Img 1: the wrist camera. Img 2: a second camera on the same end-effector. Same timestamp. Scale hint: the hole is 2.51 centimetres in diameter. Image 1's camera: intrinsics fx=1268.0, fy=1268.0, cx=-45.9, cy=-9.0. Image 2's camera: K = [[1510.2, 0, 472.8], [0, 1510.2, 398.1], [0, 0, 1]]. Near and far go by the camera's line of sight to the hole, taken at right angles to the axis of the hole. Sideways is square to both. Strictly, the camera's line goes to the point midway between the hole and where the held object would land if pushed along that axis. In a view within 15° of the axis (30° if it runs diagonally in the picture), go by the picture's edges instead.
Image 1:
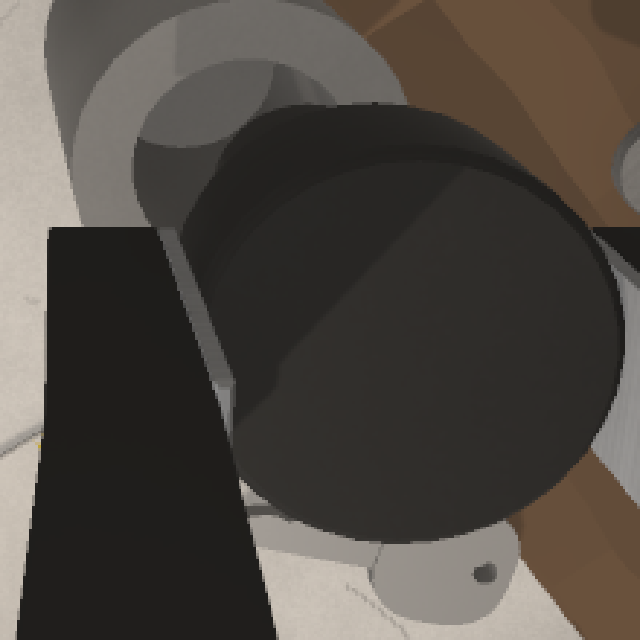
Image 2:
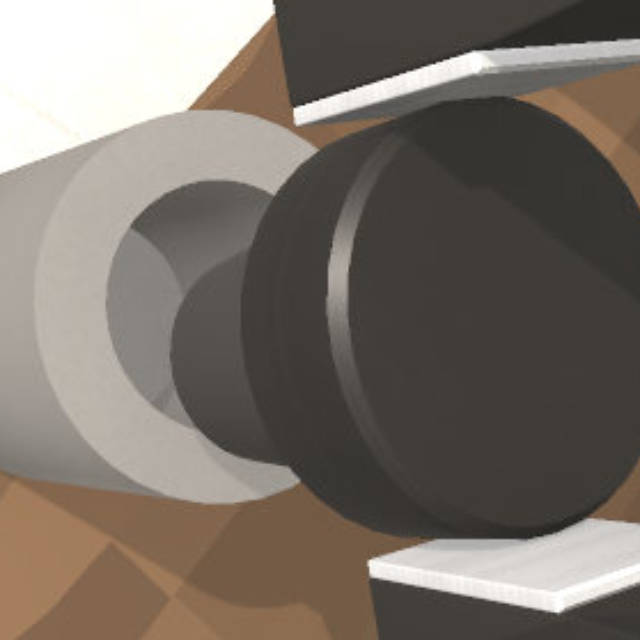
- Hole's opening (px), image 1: (243,165)
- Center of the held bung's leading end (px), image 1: (304,192)
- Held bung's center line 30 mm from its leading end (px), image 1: (380,312)
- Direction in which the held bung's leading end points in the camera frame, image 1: [0.06, -0.18, 0.98]
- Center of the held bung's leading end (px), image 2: (264,357)
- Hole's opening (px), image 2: (227,307)
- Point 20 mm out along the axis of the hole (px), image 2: (328,296)
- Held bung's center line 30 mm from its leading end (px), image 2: (458,325)
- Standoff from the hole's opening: 7 mm
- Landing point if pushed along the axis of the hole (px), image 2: (232,359)
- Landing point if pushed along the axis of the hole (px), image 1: (288,168)

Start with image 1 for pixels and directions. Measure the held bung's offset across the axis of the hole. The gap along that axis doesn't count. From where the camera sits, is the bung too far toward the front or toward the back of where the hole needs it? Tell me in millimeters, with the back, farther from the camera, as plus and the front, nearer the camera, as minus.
+3 mm

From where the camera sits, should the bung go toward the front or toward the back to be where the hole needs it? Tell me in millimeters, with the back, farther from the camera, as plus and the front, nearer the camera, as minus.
-3 mm

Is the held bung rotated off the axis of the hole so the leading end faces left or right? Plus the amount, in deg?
Right, 1°

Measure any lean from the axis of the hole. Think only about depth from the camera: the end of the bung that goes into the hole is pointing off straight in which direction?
Away from the camera
